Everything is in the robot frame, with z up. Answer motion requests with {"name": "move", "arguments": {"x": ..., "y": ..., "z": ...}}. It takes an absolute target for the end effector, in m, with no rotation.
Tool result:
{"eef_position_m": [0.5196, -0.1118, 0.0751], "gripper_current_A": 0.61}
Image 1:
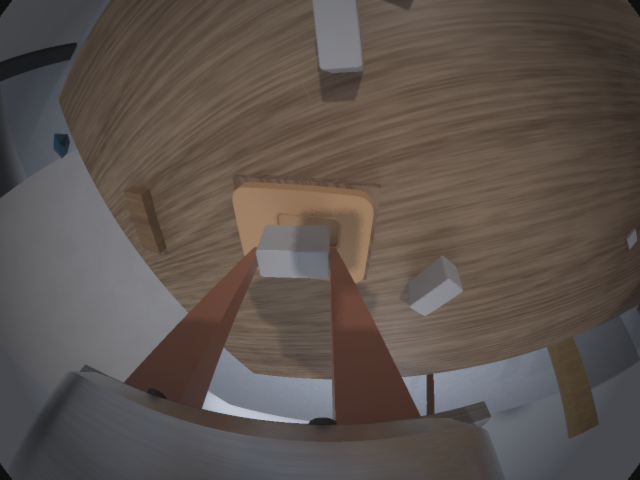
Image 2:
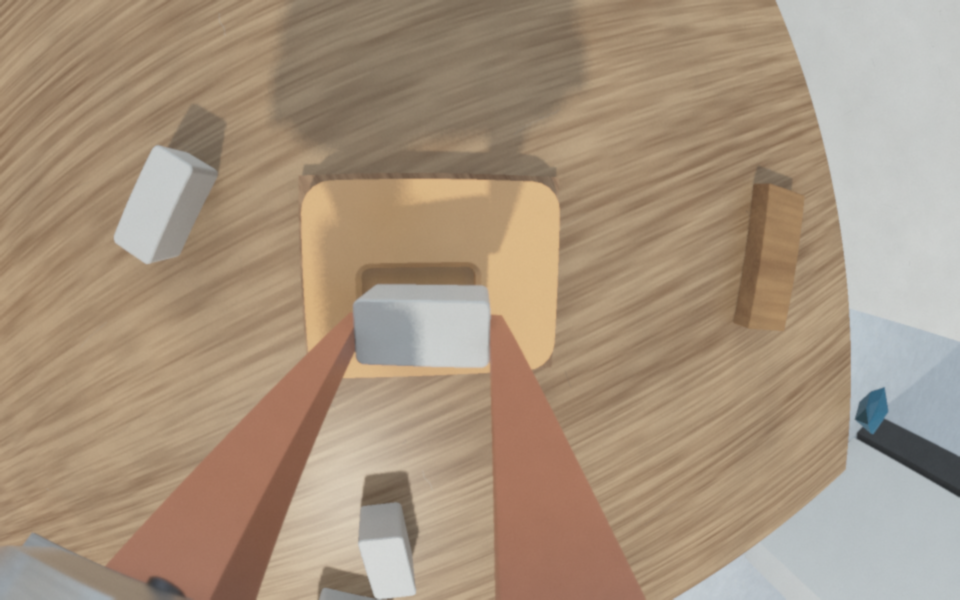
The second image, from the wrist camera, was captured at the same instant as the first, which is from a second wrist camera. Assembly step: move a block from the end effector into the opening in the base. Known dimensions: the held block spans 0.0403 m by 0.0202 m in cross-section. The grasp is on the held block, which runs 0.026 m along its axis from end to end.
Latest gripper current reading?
0.61 A
